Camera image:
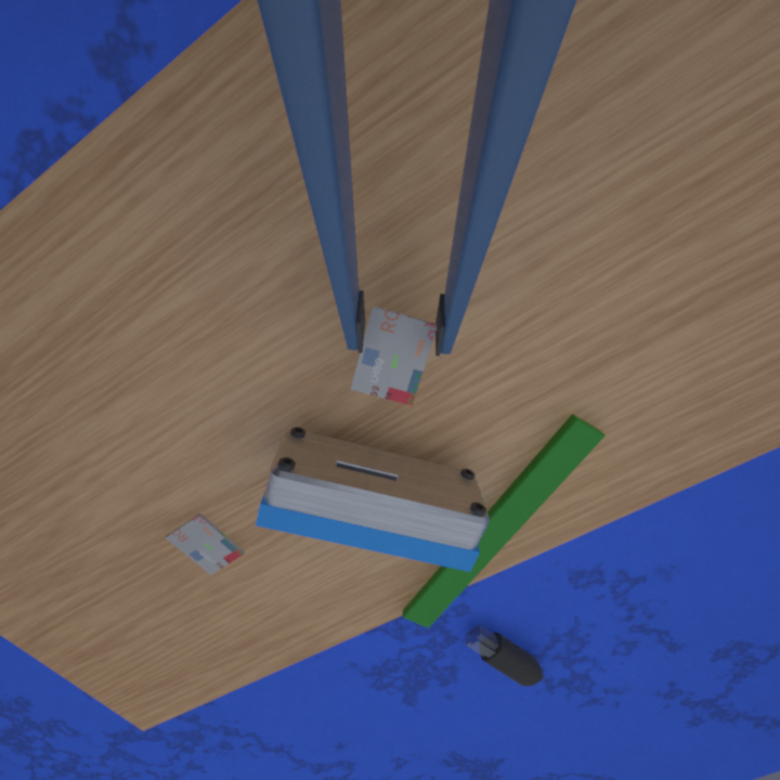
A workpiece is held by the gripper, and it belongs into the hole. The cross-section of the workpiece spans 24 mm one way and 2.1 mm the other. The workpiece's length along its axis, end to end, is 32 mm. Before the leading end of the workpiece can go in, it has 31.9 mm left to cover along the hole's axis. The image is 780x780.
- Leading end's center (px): (381, 397)
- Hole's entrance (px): (367, 471)
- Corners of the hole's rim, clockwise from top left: (337, 461), (397, 475), (397, 480), (336, 466)
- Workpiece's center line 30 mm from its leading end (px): (403, 320)
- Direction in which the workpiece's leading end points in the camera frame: [-0.27, 0.91, 0.31]
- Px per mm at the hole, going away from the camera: 1.4
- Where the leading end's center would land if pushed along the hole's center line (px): (360, 465)
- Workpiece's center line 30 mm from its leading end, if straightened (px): (405, 322)
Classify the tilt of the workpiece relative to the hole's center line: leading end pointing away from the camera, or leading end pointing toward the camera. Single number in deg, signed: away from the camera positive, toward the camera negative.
-5
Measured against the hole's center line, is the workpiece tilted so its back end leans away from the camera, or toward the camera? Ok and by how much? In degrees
Away, 5°
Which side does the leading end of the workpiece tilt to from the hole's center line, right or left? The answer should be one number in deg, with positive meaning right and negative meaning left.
+1
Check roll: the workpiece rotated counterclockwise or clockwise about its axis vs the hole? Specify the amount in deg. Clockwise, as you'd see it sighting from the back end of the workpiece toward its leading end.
Clockwise, 2°
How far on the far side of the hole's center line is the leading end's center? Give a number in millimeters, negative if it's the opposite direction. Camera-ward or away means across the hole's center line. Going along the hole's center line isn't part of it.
+2
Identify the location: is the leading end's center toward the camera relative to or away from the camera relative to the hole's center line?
Away
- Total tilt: 5°
